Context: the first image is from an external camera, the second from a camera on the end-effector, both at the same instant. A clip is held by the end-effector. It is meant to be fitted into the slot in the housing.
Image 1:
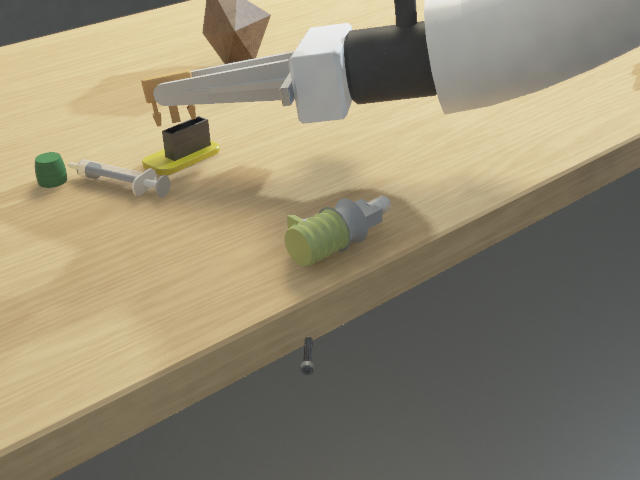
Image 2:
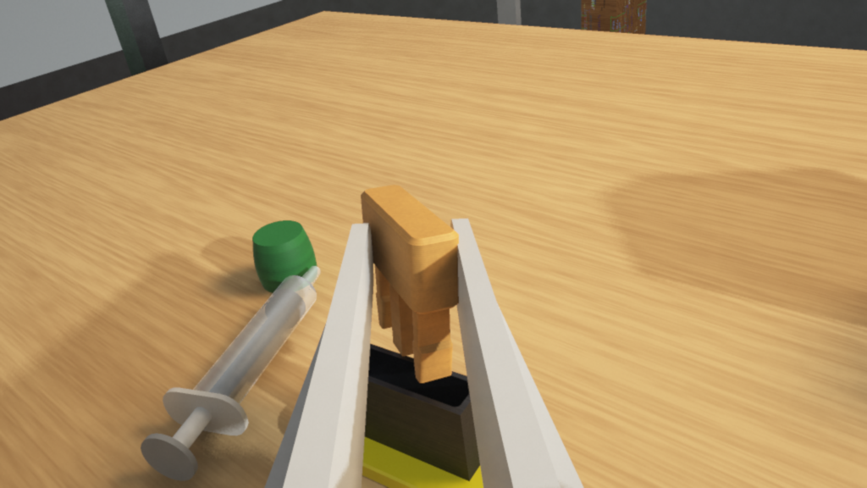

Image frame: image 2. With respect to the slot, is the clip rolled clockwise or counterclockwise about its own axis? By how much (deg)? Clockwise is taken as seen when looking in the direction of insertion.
Clockwise, 34 degrees
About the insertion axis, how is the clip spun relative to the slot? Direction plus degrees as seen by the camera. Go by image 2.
CW 34°
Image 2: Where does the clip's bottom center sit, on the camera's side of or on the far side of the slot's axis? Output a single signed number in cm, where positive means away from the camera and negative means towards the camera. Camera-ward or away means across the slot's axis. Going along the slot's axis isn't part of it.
0.65
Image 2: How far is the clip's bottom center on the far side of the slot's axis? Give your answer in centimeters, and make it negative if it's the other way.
0.65
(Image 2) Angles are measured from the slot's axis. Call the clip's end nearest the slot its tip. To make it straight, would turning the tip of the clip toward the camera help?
No
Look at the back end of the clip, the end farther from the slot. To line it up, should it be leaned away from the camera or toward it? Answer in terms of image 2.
Toward it
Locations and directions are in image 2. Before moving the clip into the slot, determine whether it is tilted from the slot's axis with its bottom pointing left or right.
Left
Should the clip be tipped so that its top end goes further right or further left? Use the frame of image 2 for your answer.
left
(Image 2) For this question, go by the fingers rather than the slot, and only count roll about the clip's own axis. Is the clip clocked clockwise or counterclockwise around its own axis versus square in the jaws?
Counterclockwise
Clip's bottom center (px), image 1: (176, 121)
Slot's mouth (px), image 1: (185, 125)
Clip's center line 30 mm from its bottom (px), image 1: (166, 80)
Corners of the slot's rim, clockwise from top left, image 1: (164, 130), (198, 116), (205, 119), (171, 133)
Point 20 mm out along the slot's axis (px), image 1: (182, 98)
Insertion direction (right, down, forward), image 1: [0.04, 0.86, 0.51]
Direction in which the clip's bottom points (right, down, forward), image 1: [0.15, 0.90, 0.41]
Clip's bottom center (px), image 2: (412, 347)
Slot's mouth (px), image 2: (406, 374)
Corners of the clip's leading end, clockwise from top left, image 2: (378, 323), (406, 317), (452, 374), (420, 383)
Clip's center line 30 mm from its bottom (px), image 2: (406, 224)
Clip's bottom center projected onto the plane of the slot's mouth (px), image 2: (414, 353)
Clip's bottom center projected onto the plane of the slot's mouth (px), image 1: (176, 123)
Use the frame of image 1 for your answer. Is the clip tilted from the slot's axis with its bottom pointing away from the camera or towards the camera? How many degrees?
Towards, 7 degrees
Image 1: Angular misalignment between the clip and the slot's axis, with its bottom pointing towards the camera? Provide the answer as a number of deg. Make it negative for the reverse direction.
7
